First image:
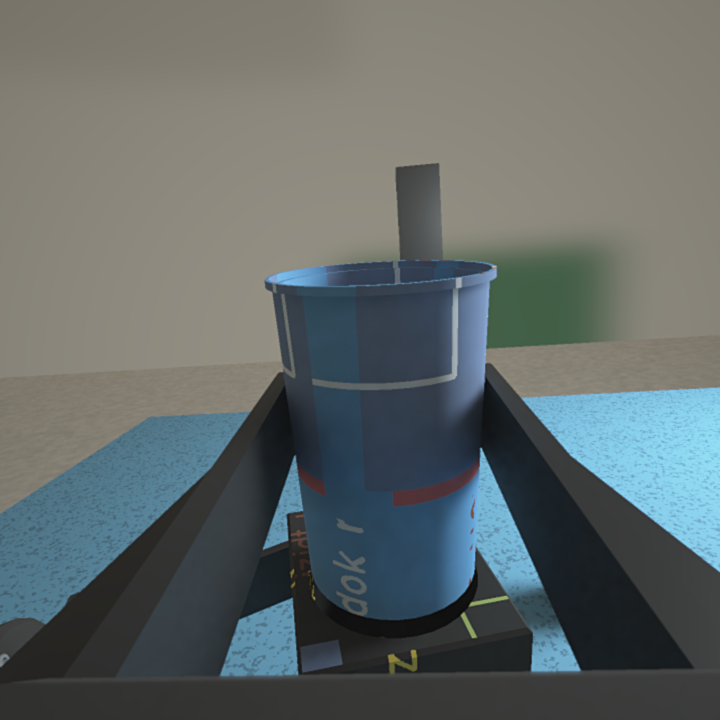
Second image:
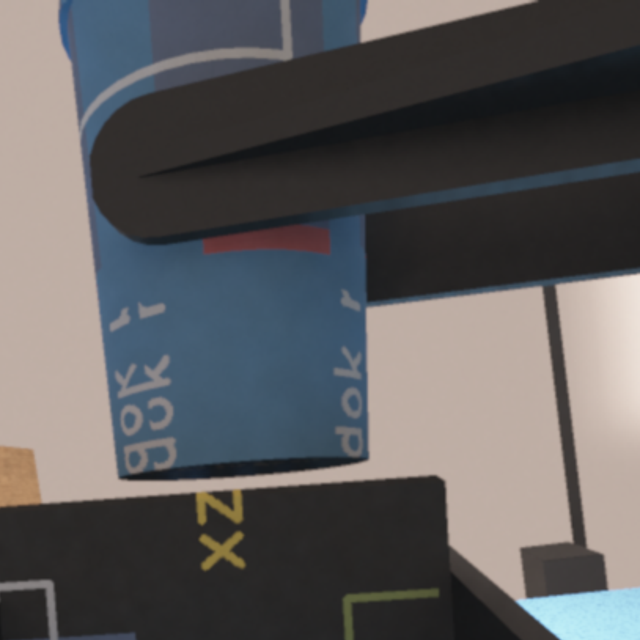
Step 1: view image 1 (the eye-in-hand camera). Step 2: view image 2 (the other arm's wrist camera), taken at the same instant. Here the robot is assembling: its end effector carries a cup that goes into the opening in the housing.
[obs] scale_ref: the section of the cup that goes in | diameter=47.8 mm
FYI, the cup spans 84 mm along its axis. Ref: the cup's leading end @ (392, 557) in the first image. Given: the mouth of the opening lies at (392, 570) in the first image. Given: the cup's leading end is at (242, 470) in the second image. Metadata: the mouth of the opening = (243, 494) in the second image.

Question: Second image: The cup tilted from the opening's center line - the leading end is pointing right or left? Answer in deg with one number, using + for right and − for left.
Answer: 0
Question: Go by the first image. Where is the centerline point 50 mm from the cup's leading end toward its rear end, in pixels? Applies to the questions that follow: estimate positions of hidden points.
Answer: (384, 398)
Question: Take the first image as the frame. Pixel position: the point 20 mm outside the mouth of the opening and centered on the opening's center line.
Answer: (390, 512)
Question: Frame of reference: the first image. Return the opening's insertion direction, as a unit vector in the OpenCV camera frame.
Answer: [0.06, 0.96, 0.27]
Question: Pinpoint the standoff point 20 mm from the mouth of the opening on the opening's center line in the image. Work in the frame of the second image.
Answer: (236, 390)
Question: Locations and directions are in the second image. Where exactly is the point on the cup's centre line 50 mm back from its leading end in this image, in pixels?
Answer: (224, 205)
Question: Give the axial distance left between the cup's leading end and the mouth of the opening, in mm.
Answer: 5 mm
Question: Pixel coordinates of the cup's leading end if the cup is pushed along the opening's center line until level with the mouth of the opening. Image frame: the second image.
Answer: (243, 494)
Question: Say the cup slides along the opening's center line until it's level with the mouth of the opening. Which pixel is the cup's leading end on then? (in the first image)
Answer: (392, 570)
